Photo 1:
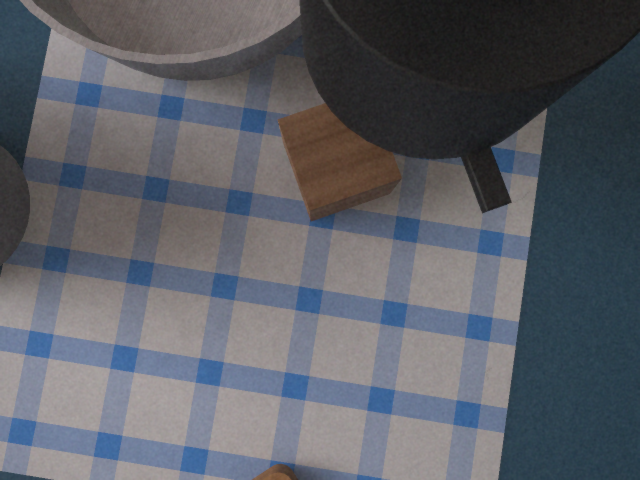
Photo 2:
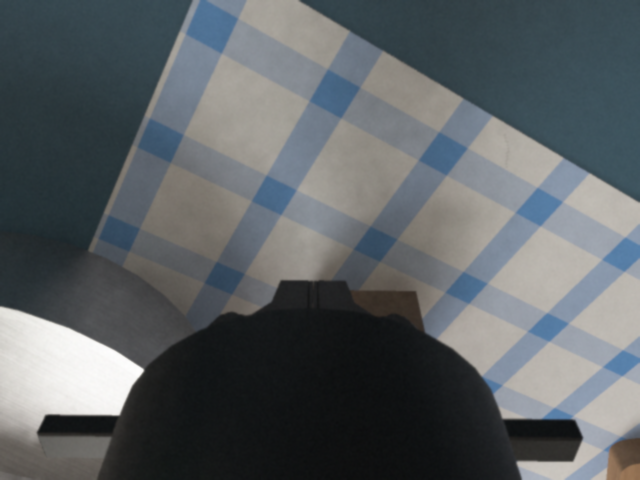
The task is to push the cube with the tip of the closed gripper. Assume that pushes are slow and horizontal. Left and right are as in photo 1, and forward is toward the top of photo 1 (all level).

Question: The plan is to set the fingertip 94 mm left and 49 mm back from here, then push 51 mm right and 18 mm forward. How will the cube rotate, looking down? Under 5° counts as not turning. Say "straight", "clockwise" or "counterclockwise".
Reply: straight
